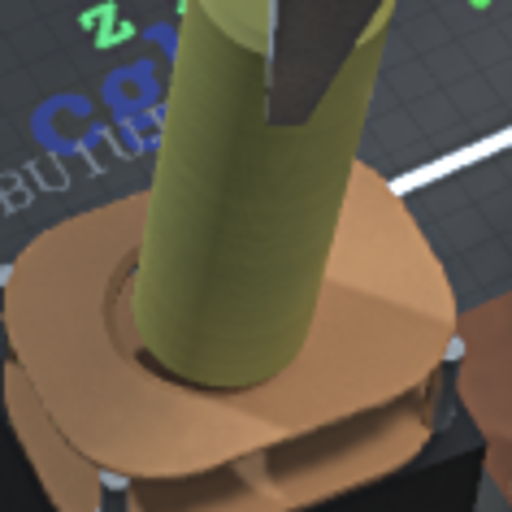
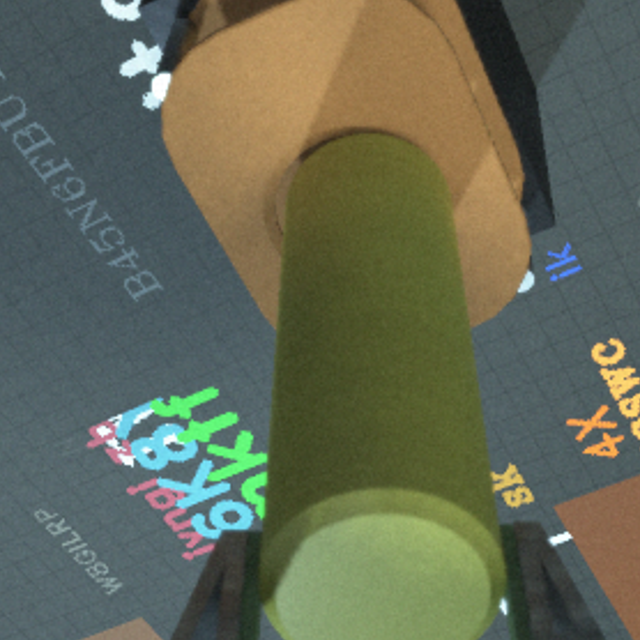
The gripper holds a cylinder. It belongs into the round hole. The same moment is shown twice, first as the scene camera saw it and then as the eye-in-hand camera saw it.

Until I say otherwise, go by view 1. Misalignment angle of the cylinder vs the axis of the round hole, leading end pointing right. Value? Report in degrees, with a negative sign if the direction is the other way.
-3.7
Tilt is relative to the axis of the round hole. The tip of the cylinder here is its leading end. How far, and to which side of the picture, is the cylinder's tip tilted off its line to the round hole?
3.7° to the left
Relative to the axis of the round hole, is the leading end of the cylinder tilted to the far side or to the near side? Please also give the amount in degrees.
far side, 2.4 degrees
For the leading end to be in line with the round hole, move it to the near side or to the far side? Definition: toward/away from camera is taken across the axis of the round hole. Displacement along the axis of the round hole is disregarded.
far side
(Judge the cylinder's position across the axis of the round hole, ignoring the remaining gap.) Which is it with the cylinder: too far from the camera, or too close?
Too close to the camera, 1.8 mm.
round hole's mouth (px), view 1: (205, 310)
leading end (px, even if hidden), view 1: (220, 314)
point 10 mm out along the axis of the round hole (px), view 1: (207, 277)
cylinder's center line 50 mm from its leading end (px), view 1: (256, 152)
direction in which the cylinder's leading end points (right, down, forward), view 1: [0.01, 0.50, 0.86]
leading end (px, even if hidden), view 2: (368, 207)
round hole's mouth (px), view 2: (357, 213)
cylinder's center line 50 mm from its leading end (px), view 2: (374, 363)
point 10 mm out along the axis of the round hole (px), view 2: (355, 243)
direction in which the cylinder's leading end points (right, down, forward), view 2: [-0.02, -0.61, 0.80]
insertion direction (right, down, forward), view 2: [0.03, -0.65, 0.76]
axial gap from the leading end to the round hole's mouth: 2.1 mm
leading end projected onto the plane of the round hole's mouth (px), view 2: (368, 201)
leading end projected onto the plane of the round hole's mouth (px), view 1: (220, 321)
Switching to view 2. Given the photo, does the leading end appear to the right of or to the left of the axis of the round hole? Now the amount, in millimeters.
right, 1.9 mm
